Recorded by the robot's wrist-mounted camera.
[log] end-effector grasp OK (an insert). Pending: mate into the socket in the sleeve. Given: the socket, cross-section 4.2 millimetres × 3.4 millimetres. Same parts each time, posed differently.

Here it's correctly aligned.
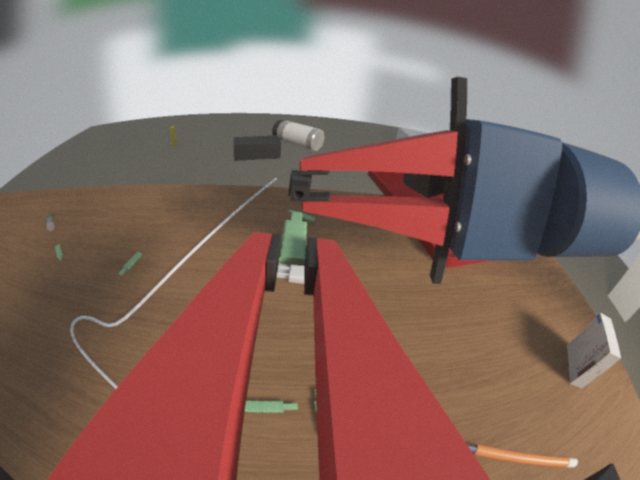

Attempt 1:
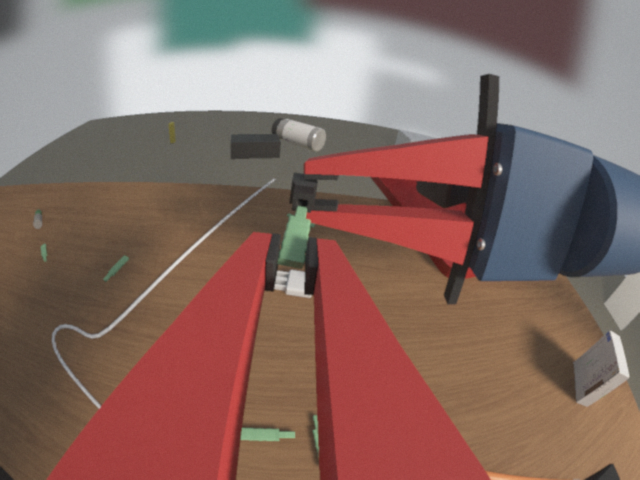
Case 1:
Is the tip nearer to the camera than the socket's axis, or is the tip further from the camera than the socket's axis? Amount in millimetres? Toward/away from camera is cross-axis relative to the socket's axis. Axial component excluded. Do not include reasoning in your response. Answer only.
Further, 1.1 mm

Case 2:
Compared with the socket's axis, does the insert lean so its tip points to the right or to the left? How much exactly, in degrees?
Right, 4°

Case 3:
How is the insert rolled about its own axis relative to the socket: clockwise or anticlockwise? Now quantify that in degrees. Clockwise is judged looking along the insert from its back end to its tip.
Clockwise, 3°

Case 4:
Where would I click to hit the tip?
(301, 209)

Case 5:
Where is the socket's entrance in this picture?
(302, 202)

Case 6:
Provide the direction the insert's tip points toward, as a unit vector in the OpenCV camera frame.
[0.03, -0.54, 0.84]

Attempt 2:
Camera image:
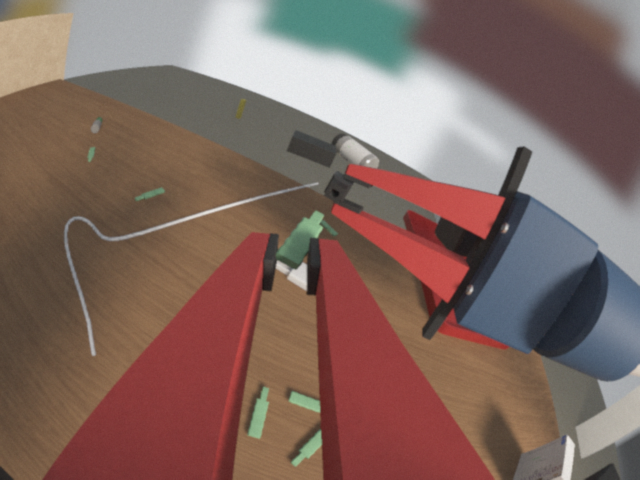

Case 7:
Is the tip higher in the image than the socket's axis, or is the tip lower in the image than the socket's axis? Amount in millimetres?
Lower, 3.2 mm

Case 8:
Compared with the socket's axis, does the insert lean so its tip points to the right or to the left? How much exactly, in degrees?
Right, 4°

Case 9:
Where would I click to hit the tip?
(318, 214)

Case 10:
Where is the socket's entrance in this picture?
(334, 192)

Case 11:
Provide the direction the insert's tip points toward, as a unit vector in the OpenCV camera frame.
[0.25, -0.46, 0.85]

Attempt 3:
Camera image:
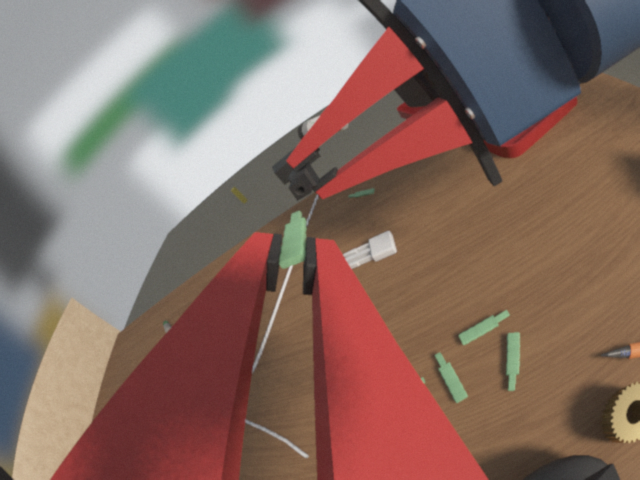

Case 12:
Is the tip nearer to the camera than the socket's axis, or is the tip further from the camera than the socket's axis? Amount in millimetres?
Further, 0.1 mm

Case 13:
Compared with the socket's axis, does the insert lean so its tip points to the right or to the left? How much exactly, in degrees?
Left, 4°

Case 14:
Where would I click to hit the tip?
(296, 214)

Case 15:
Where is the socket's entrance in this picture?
(299, 190)

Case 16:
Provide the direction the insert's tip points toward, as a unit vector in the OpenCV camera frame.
[-0.05, -0.47, 0.88]

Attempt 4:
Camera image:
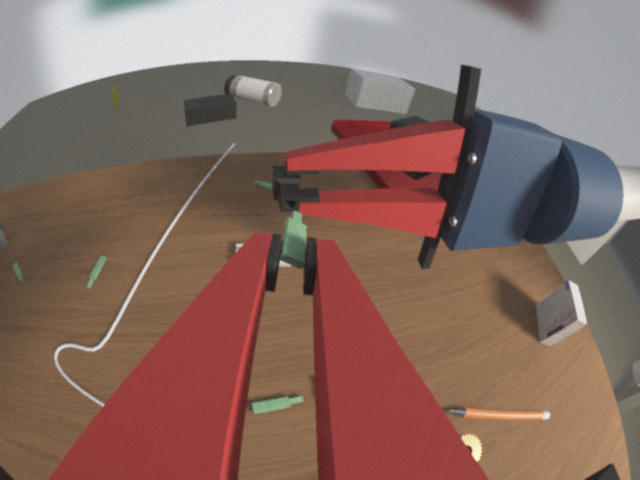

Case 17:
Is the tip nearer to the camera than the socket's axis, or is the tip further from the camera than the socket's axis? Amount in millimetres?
Further, 0.6 mm

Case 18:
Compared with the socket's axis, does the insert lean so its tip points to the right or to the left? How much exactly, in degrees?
Right, 8°

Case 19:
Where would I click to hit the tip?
(296, 214)

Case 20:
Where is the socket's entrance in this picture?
(290, 203)

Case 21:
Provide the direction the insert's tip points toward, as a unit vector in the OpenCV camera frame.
[-0.05, -0.47, 0.88]

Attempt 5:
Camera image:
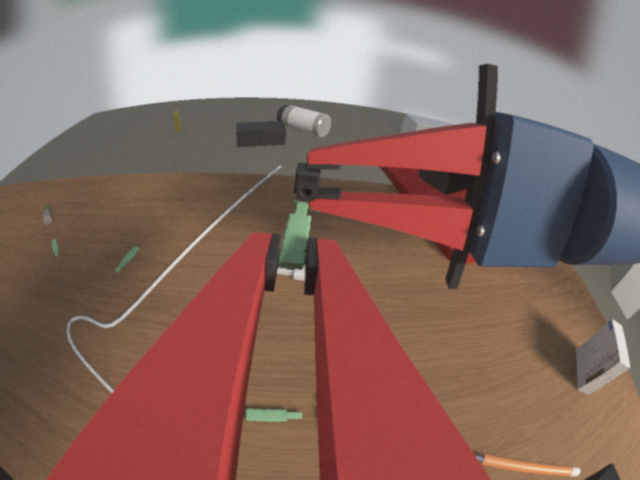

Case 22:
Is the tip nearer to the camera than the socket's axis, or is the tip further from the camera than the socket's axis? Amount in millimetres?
Further, 1.0 mm

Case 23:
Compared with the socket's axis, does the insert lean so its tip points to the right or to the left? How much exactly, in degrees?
Right, 3°

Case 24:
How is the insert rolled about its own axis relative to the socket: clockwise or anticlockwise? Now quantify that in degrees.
Anticlockwise, 2°

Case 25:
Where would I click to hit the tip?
(302, 204)

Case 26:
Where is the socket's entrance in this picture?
(306, 192)

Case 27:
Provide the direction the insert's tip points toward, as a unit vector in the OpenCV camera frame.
[0.04, -0.61, 0.79]

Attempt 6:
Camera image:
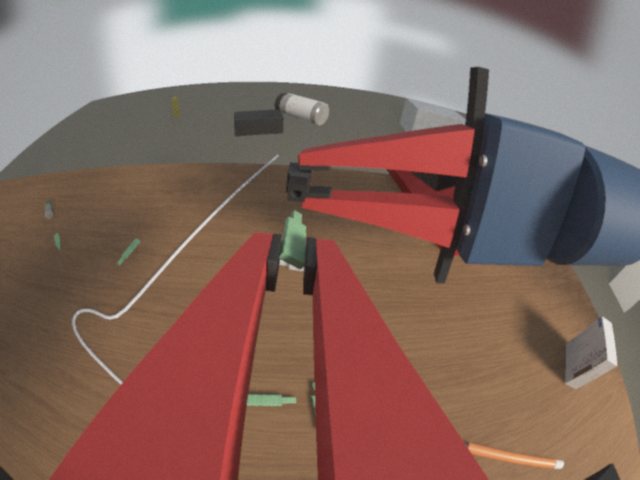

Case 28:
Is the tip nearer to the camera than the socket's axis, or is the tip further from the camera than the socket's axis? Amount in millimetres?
Further, 1.3 mm

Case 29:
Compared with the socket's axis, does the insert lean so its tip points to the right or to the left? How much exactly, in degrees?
0°

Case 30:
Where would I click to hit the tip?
(296, 214)

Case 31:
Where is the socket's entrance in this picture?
(296, 193)

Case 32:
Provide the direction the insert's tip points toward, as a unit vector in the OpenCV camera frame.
[-0.05, -0.47, 0.88]

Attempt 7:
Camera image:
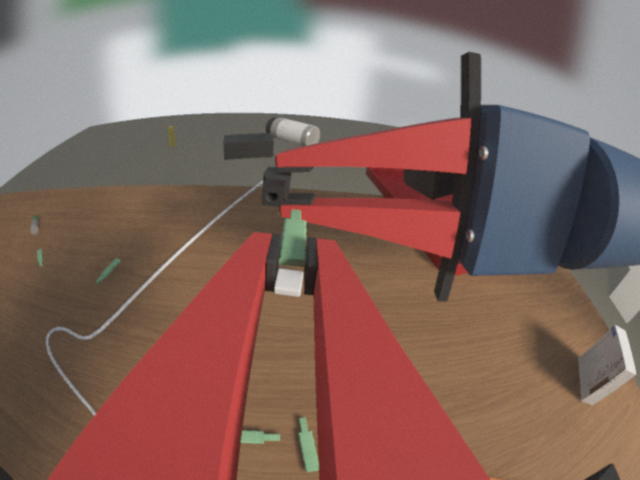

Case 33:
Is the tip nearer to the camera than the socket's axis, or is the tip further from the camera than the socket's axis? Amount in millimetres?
Further, 3.5 mm

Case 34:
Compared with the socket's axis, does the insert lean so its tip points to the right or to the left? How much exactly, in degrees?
Left, 1°

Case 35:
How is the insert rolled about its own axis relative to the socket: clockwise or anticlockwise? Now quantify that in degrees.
0°

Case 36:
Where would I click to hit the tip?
(296, 212)

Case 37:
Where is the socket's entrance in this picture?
(272, 196)

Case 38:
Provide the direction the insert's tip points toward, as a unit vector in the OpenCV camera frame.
[-0.06, -0.50, 0.87]
